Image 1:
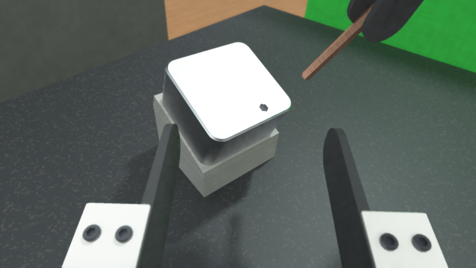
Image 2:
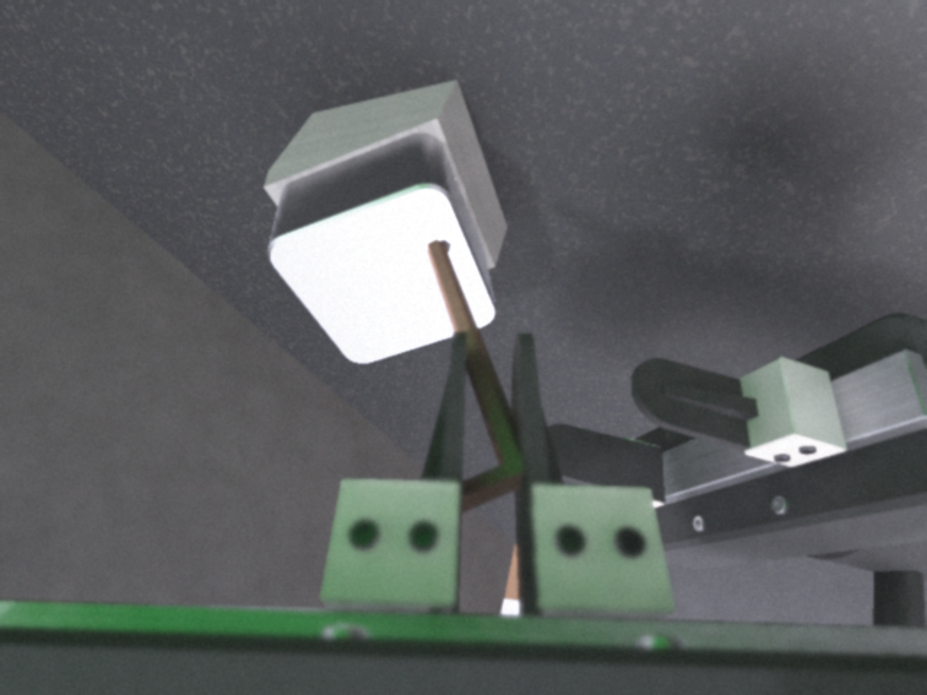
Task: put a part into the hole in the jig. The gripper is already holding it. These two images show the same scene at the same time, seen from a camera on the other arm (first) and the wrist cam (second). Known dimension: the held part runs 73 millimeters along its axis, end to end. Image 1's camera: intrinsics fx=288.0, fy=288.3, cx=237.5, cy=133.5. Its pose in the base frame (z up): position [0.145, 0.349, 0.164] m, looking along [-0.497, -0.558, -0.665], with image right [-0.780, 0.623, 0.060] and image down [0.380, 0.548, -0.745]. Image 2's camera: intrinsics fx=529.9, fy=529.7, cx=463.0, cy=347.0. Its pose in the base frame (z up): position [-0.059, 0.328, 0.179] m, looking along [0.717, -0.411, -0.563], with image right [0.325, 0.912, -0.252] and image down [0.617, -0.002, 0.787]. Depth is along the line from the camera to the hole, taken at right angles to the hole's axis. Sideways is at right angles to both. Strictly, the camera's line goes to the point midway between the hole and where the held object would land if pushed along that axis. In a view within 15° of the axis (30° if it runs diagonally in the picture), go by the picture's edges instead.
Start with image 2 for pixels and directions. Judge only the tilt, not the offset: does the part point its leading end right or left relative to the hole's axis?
left
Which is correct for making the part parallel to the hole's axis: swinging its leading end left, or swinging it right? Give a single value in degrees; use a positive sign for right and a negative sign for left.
8
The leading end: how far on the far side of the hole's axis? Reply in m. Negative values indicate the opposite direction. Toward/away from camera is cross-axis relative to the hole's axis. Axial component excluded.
-0.0183
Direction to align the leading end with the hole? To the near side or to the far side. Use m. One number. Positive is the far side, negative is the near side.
0.0183
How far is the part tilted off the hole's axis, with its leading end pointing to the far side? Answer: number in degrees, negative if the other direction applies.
3
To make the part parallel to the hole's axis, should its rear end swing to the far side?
yes
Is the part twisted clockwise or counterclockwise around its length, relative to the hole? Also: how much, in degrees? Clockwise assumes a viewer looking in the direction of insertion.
2° counterclockwise
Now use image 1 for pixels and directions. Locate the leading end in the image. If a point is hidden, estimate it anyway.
[305, 76]
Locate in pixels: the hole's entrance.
[263, 107]
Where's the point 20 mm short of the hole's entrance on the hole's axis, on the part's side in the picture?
[276, 87]
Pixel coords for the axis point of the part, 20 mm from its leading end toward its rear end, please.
[327, 55]
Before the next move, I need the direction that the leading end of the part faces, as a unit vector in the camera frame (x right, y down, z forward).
[-0.37, 0.37, 0.85]
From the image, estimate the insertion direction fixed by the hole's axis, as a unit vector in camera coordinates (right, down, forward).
[-0.29, 0.49, 0.82]
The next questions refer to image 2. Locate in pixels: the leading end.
[435, 246]
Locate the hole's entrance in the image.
[442, 246]
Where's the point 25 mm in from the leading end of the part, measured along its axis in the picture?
[456, 305]
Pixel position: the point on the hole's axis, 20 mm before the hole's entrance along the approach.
[448, 287]
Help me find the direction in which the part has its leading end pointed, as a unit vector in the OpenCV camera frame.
[-0.24, -0.67, 0.70]
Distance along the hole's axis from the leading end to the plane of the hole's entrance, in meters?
0.0243 m
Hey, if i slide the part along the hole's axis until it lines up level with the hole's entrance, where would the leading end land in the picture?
[429, 197]
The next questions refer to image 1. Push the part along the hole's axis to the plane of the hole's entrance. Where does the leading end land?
[287, 101]
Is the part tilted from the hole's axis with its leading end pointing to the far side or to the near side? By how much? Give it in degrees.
3° to the far side
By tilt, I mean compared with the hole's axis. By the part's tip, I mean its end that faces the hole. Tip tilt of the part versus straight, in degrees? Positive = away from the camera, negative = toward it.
+3°
